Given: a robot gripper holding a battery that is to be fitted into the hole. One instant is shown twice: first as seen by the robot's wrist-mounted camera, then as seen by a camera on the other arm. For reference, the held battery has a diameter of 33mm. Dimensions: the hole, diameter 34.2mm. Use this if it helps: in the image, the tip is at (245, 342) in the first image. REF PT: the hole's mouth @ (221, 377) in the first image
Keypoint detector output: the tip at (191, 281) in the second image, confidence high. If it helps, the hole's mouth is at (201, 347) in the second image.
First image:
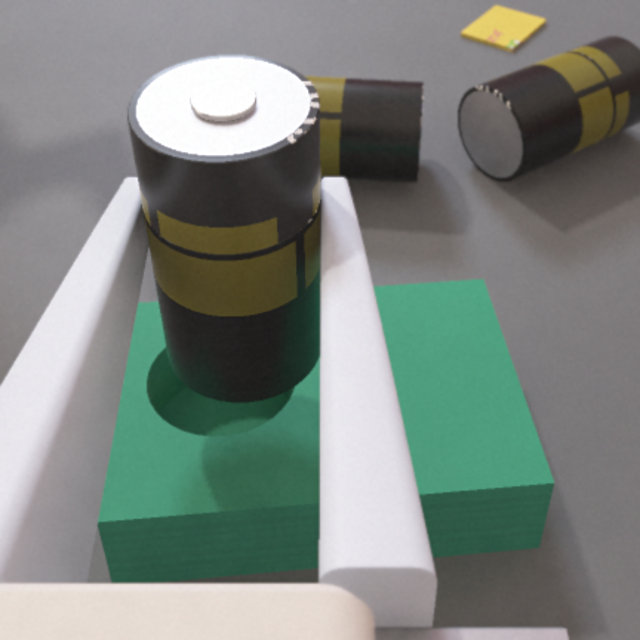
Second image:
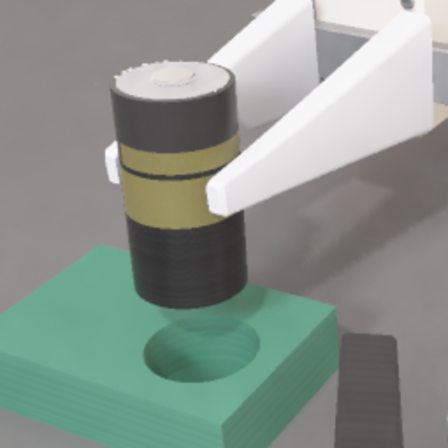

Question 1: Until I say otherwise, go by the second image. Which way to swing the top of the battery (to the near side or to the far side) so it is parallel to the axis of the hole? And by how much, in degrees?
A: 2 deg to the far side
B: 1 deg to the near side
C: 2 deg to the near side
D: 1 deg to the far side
C
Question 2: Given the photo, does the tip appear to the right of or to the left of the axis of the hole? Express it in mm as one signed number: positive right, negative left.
0
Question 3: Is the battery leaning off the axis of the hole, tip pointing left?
yes
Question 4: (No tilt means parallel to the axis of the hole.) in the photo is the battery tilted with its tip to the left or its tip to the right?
left
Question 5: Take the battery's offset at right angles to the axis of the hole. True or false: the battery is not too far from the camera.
False
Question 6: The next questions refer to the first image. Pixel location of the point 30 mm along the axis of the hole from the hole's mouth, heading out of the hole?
(212, 279)
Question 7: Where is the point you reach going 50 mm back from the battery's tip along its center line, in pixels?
(228, 154)
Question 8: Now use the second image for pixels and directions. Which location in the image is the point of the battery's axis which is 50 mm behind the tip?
(176, 118)
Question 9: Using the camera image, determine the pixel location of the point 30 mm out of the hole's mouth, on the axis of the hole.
(190, 259)
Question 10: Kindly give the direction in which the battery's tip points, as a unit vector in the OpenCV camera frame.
[0.00, 0.87, 0.49]
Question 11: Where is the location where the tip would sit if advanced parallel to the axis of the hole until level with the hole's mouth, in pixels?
(198, 330)
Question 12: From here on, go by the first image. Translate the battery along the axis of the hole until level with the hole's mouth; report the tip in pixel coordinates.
(249, 397)
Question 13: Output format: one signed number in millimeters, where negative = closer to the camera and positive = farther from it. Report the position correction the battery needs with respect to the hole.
7
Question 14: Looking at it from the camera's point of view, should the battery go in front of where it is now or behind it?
behind
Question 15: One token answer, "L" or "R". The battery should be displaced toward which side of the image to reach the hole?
L
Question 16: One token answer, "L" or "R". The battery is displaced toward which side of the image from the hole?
R
